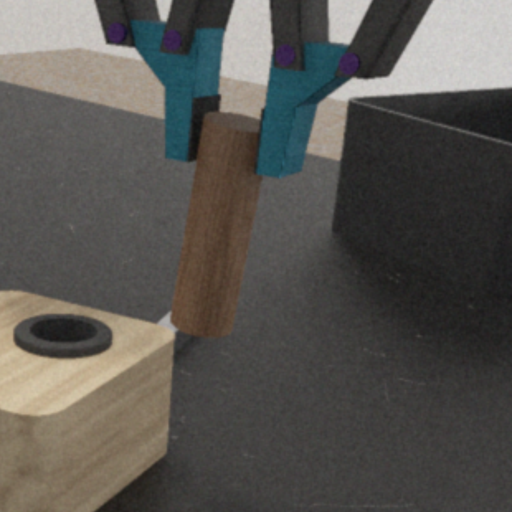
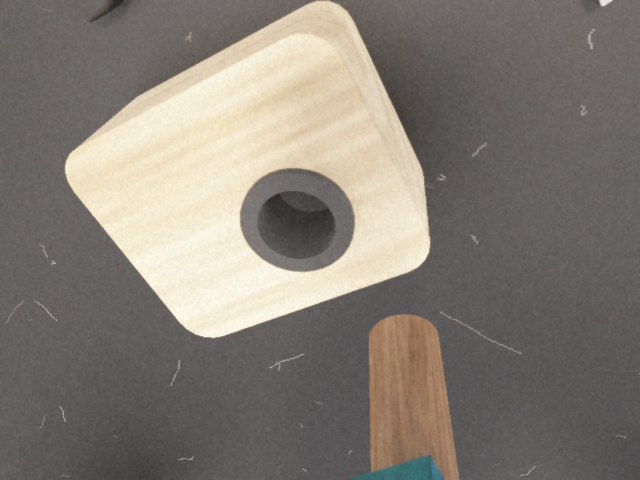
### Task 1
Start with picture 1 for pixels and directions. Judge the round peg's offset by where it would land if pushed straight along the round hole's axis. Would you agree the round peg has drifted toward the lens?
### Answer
Yes
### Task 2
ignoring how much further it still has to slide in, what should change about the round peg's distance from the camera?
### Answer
make it farther
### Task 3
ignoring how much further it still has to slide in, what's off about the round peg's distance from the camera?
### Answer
it's too close
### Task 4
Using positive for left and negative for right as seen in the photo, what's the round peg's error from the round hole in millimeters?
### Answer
-37 mm
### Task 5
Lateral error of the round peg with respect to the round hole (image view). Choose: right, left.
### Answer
Right
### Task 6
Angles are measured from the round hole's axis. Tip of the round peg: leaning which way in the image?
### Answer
Left
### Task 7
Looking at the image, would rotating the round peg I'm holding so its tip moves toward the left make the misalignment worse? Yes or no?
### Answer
Yes
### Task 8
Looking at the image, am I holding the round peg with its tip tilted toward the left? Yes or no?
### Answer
Yes
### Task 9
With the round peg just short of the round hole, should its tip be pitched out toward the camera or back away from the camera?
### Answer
Out toward the camera
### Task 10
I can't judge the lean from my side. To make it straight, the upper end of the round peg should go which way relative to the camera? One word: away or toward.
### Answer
away
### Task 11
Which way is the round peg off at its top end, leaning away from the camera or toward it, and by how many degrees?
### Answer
Toward the camera, 3°
